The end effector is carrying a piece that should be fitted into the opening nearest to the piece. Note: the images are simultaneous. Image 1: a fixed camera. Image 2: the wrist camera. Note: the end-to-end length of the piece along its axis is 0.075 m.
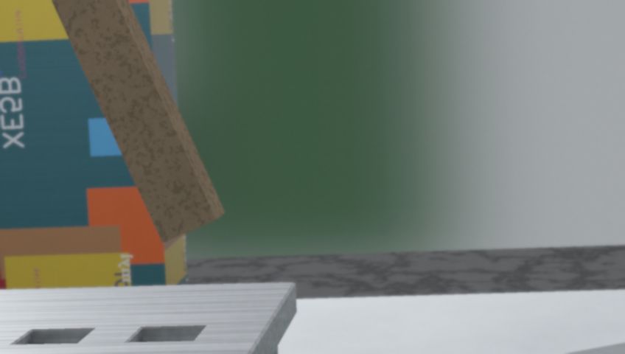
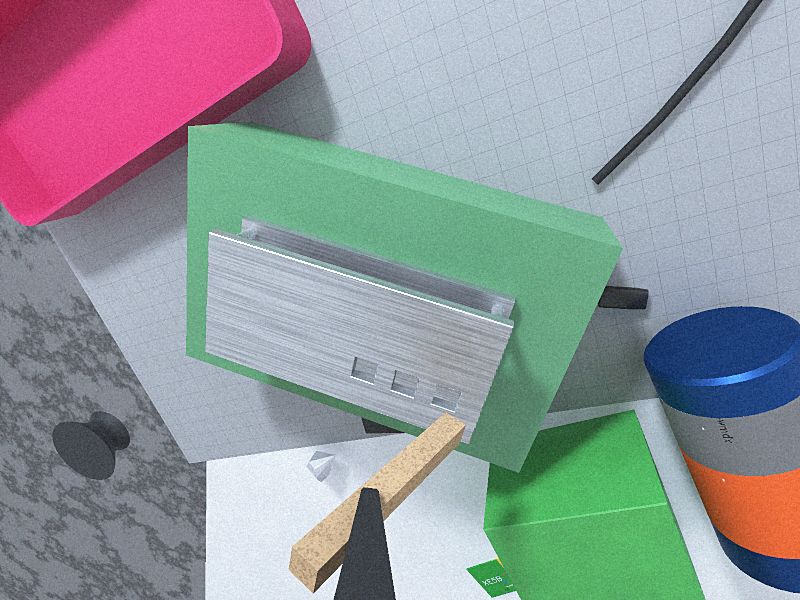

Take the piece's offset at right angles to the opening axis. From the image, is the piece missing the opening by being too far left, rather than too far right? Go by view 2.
No

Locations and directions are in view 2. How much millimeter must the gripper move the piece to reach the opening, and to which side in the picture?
5.2 mm to the left

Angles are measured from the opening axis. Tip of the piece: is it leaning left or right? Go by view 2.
Right.

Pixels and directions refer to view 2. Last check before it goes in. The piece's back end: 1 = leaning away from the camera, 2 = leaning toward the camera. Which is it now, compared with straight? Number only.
2
